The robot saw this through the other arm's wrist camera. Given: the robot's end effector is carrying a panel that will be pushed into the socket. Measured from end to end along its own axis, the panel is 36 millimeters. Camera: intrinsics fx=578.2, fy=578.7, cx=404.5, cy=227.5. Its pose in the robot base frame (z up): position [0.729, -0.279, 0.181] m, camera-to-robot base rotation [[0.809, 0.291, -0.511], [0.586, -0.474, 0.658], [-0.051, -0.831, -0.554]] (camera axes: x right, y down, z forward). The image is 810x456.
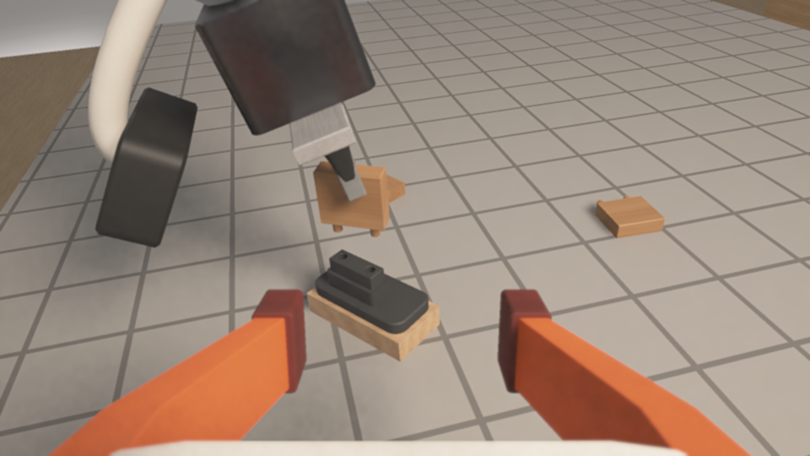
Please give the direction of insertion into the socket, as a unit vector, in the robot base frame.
[0.00, 0.00, -1.00]

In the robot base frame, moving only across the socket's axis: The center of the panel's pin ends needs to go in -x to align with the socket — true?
yes

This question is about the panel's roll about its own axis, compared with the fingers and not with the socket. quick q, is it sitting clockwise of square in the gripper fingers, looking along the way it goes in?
yes

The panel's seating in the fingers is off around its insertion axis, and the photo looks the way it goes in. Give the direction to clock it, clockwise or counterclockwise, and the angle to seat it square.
counterclockwise, 26.4°

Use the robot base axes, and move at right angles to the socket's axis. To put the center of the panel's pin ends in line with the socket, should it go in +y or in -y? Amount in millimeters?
1 mm +y

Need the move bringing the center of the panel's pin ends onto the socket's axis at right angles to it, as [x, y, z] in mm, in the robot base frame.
[-3.5, 0.5, 0.0]

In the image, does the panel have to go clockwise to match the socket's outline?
Yes.

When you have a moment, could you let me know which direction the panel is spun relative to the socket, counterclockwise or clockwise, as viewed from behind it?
Counterclockwise

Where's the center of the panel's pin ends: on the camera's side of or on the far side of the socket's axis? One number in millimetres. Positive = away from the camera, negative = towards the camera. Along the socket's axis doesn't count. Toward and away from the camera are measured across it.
-3

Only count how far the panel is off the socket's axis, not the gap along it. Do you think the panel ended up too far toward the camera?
Yes
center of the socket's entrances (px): [355, 262]
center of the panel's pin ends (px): [356, 232]
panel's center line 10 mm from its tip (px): [354, 216]
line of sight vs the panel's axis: 52.4°
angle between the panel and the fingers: 16.0°
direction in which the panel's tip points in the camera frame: [0.04, 0.79, 0.61]
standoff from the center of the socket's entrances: 20 mm
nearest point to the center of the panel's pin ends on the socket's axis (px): [351, 230]
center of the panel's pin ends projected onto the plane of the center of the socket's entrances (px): [360, 265]
